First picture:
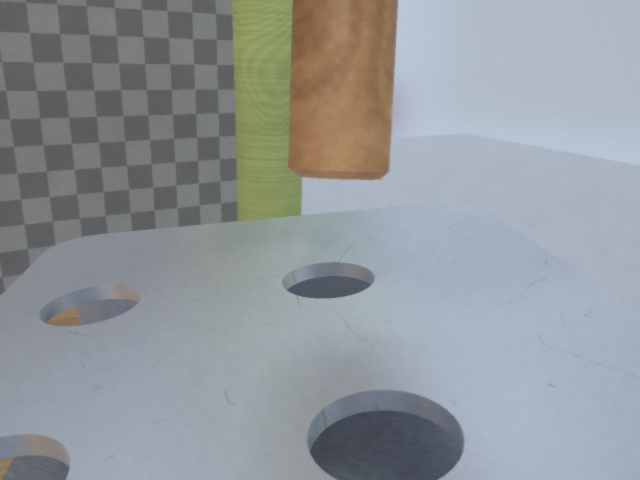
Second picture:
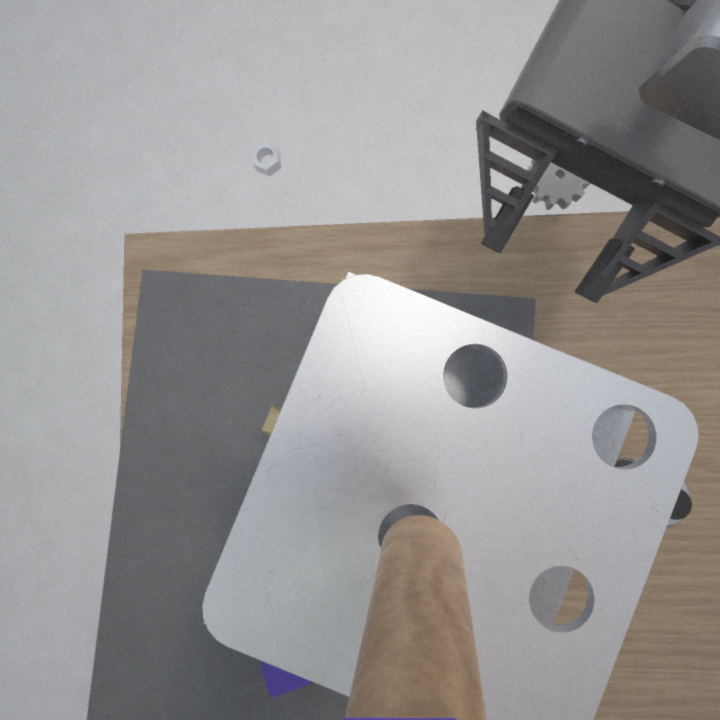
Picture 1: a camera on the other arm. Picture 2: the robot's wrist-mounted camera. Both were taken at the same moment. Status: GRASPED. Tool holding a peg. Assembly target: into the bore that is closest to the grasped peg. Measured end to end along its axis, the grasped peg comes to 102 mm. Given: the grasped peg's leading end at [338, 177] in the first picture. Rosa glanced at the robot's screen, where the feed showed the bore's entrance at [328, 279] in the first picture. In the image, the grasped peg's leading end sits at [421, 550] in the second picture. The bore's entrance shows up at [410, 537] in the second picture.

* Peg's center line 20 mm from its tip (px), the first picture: [341, 97]
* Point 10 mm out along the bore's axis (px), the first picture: [326, 246]
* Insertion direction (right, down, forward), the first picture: [0.06, 0.94, 0.32]
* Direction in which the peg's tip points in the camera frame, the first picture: [-0.03, 0.99, 0.15]
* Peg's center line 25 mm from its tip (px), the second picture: [419, 599]
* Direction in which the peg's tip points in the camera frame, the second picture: [0.16, -0.08, 0.98]
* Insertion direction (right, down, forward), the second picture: [-0.01, 0.03, 1.00]
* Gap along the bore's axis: 31 mm
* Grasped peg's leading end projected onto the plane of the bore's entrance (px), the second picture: [409, 518]
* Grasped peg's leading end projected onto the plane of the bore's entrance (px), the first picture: [343, 287]
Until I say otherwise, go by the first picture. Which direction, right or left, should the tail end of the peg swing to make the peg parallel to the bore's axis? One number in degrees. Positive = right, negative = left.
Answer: -5
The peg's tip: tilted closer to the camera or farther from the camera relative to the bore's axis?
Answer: Closer
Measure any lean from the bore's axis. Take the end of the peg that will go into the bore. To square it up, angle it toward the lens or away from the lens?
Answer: Away from the lens
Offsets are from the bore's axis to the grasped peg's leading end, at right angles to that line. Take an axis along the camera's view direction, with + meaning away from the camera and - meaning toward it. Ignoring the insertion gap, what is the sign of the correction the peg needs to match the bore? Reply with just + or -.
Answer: +
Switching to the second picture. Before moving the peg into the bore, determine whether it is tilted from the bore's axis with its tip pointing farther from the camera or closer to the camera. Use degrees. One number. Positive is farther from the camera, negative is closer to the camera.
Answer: -3
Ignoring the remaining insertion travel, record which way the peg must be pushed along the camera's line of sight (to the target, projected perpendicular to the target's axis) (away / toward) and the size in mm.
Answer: Away, 7 mm
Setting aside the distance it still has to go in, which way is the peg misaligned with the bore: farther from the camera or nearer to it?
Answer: Nearer
